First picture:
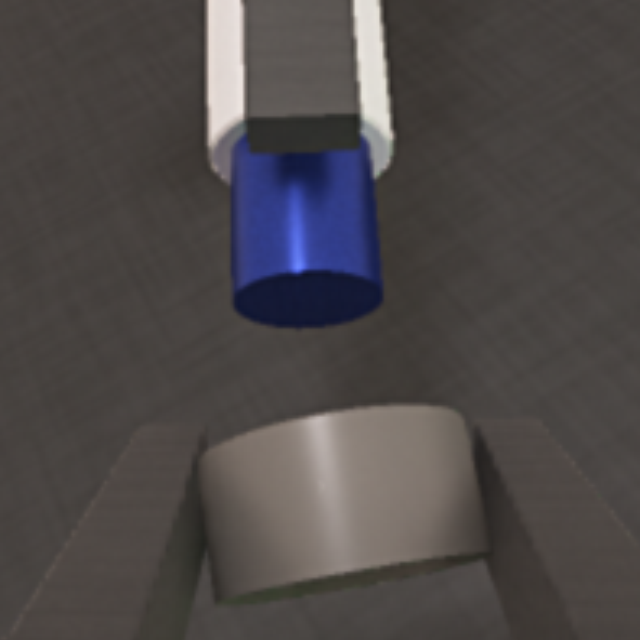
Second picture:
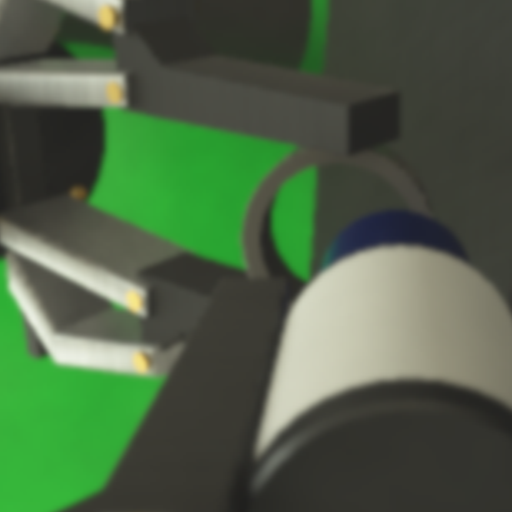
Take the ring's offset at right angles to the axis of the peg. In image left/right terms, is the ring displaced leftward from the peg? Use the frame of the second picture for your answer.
Yes

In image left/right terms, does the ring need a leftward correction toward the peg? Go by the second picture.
No

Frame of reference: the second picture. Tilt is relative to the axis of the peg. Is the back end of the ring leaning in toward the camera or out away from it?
away

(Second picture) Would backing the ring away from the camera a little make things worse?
Yes

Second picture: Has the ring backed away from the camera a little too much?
Yes

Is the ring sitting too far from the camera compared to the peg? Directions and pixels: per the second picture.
Yes
